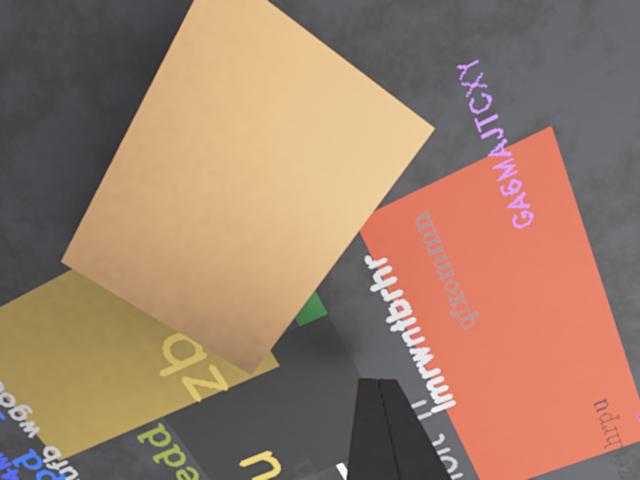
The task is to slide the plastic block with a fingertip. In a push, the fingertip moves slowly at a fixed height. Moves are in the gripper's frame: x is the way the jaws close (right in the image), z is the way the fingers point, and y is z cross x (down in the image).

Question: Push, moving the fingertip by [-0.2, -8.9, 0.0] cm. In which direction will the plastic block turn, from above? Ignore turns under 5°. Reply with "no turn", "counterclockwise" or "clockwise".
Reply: counterclockwise
